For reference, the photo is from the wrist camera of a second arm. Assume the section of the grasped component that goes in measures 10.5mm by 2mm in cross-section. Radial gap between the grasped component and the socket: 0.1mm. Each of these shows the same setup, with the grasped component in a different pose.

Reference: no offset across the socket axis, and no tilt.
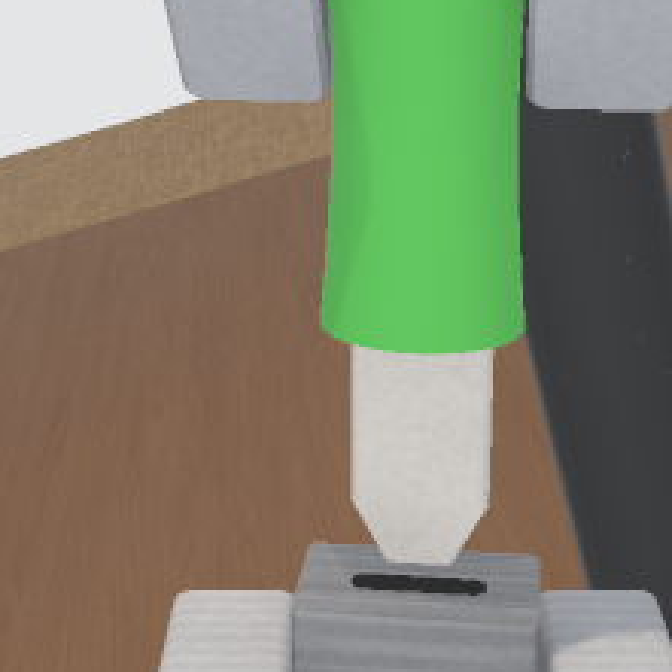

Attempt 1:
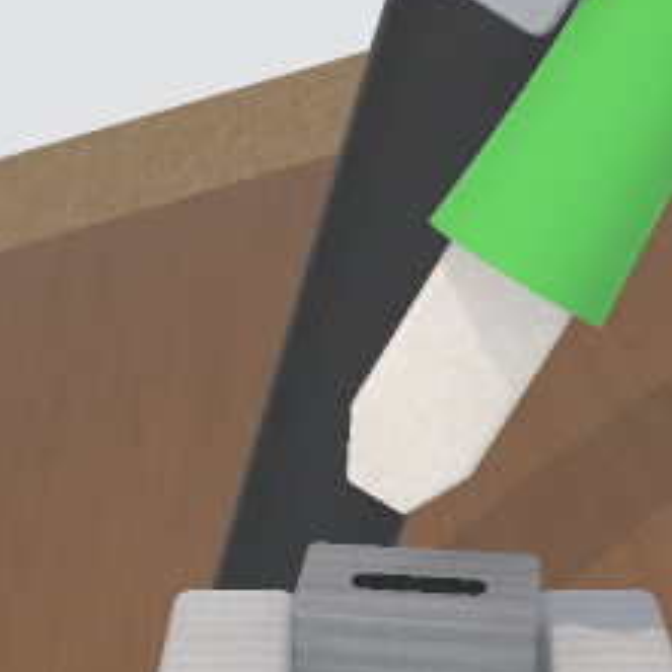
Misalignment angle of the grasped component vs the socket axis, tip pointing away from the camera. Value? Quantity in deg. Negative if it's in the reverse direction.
-12
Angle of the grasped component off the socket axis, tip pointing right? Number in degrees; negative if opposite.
-31
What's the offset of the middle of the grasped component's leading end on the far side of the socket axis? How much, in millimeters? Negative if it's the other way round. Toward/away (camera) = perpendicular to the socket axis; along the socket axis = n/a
-1
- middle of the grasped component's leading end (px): [376, 495]

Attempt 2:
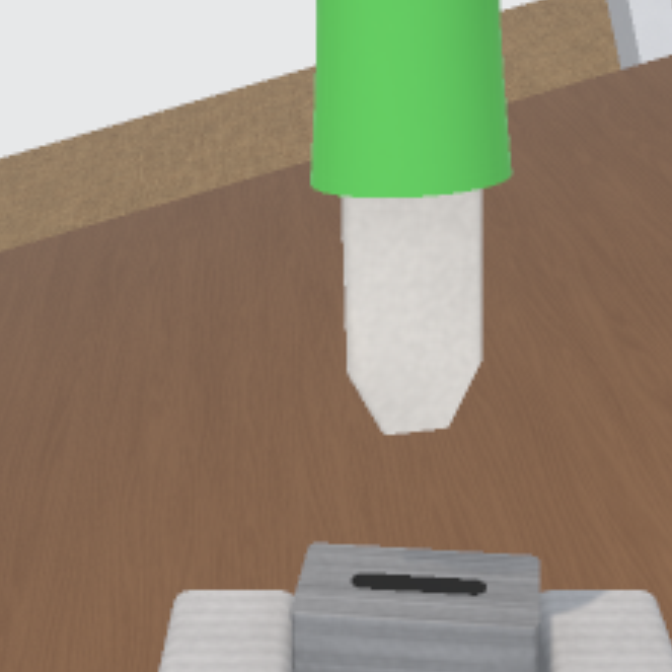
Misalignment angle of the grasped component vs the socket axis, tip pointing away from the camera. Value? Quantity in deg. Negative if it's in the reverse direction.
-3
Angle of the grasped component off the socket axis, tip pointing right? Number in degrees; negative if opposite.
+2
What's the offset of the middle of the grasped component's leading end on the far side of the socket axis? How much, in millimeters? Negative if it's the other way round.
+3
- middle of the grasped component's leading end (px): [416, 428]

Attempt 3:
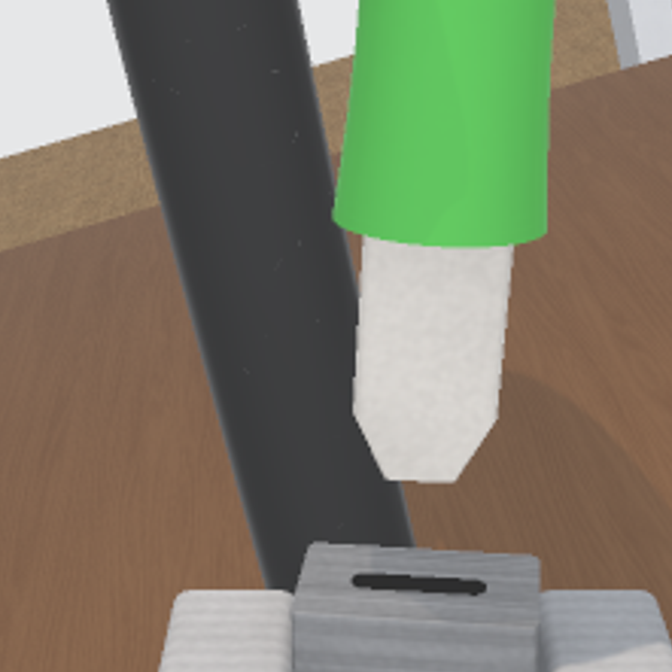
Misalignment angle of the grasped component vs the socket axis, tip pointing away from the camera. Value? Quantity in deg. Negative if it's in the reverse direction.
-1
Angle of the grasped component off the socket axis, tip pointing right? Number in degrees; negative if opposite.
-3
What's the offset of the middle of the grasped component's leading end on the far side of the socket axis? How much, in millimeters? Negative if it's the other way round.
-2
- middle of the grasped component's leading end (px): [420, 478]
